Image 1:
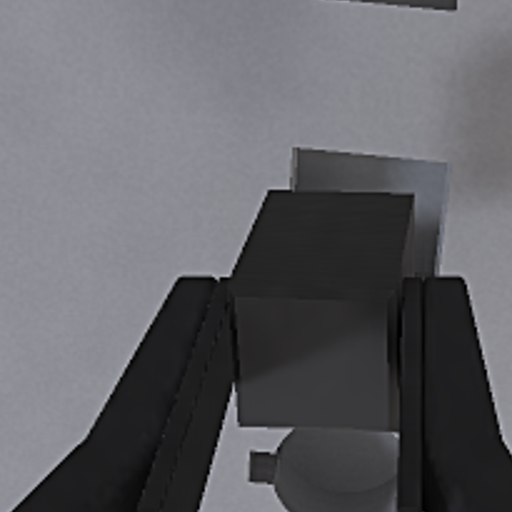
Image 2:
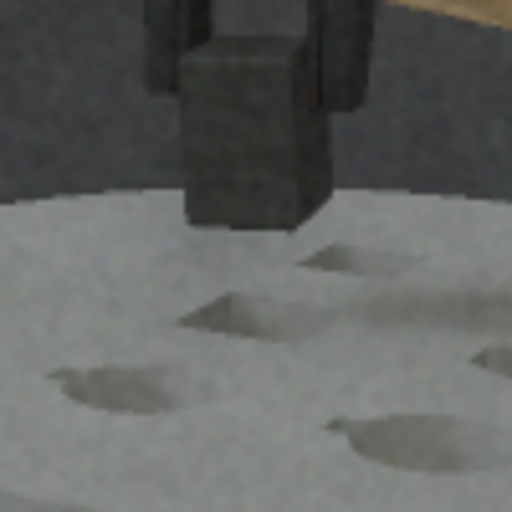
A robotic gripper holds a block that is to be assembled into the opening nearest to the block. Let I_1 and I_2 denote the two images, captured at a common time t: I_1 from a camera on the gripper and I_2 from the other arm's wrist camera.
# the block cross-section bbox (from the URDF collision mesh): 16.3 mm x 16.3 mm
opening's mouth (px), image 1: (365, 229)
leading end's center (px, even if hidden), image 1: (344, 253)
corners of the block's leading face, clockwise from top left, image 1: (277, 193), (407, 197), (408, 311), (284, 307)
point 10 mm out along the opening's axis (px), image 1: (362, 261)
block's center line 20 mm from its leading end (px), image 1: (319, 343)
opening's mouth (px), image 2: (263, 317)
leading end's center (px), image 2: (261, 215)
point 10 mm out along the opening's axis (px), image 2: (266, 249)
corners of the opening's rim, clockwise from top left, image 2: (169, 324), (231, 291), (354, 311), (298, 346)
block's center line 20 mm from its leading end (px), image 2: (253, 75)
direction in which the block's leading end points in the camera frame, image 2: [0.04, 0.95, 0.31]
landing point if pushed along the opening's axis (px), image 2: (257, 311)
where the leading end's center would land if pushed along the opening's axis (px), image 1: (350, 209)
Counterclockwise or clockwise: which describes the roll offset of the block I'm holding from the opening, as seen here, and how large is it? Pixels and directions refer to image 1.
Counterclockwise, 6°.
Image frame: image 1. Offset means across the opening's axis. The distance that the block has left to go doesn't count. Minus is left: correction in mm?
2 mm
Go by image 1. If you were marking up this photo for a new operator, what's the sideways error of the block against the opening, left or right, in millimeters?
Left, 2 mm
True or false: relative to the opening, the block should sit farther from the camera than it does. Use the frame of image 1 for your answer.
True
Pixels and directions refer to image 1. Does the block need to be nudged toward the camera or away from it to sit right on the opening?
Away from it
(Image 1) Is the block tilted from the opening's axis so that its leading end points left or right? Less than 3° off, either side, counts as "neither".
right
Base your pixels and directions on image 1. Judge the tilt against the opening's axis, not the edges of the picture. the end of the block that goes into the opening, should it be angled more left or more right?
left
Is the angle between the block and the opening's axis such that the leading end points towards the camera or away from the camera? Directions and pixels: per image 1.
towards
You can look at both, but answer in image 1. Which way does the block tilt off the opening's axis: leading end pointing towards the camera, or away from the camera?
towards
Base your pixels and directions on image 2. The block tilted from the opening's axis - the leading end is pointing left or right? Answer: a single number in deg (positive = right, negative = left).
+5
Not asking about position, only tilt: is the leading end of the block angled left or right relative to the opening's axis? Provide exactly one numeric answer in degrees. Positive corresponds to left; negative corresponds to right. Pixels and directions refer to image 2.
-5
